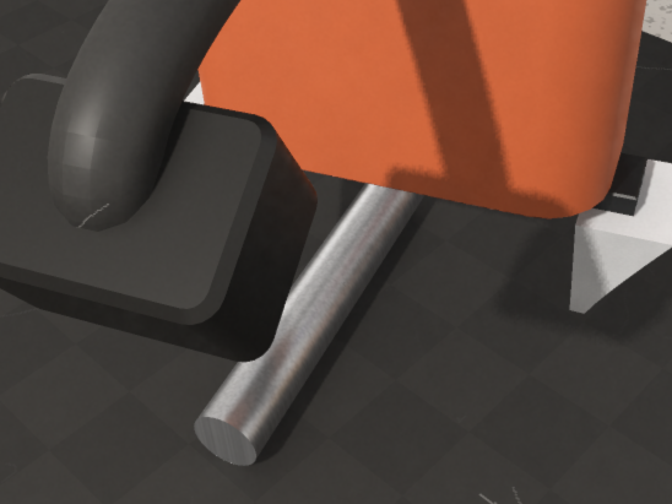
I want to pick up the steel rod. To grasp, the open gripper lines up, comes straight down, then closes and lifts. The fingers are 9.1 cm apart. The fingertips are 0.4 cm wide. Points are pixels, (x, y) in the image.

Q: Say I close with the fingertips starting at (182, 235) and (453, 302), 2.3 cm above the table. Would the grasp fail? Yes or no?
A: Yes
